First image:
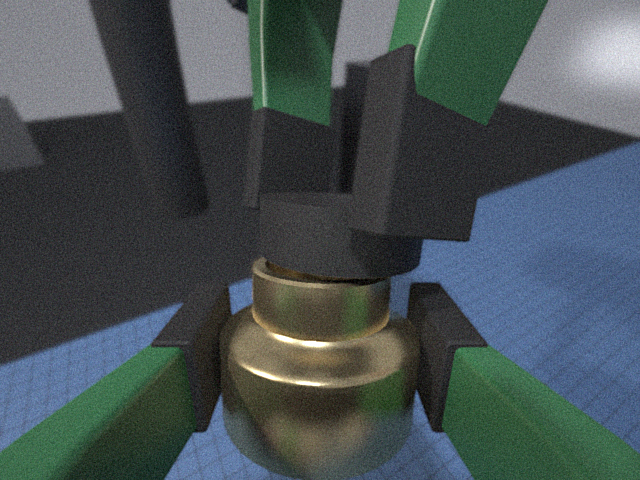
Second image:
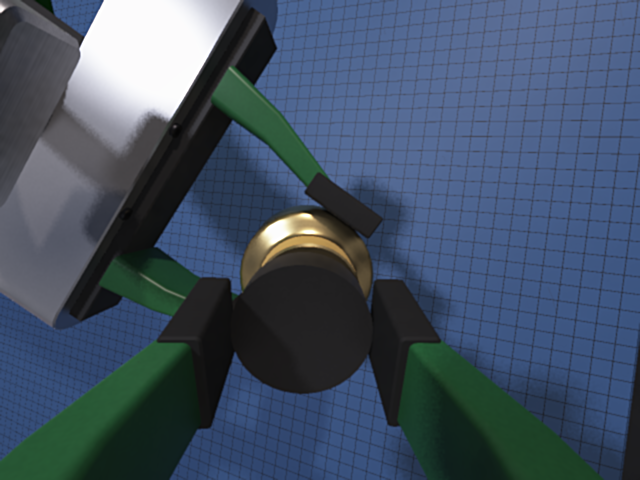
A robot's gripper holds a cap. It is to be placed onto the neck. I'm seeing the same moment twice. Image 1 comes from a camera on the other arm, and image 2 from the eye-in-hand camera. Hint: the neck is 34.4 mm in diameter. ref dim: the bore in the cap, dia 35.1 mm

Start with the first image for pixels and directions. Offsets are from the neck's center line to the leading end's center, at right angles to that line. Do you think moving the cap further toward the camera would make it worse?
No
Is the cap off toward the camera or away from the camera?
away from the camera
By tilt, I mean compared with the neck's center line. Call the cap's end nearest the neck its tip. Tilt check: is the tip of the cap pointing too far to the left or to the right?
left
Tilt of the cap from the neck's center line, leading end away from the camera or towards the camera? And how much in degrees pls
2° away
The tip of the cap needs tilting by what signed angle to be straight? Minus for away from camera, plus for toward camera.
+2°
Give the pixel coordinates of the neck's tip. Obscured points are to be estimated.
[322, 263]
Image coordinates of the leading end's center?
[338, 252]
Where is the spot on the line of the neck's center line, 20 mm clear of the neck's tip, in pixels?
[324, 181]
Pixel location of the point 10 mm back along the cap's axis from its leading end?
[341, 213]
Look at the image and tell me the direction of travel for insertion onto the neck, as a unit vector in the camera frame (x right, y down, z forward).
[-0.03, 0.98, 0.20]
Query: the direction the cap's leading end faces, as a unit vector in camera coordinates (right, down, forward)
[-0.06, 0.97, 0.24]
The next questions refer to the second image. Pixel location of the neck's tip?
[307, 296]
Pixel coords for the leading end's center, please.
[304, 311]
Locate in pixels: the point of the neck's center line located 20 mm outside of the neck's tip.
[308, 326]
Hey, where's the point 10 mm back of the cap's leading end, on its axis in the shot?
[302, 327]
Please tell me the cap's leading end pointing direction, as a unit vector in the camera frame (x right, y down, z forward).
[0.00, -0.25, 0.97]
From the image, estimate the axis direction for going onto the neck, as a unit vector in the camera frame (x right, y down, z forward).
[-0.04, -0.25, 0.97]
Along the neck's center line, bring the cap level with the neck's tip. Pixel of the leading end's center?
[304, 308]
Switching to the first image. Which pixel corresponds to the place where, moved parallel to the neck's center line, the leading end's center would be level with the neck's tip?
[338, 262]
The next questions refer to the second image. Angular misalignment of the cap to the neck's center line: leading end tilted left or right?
Right
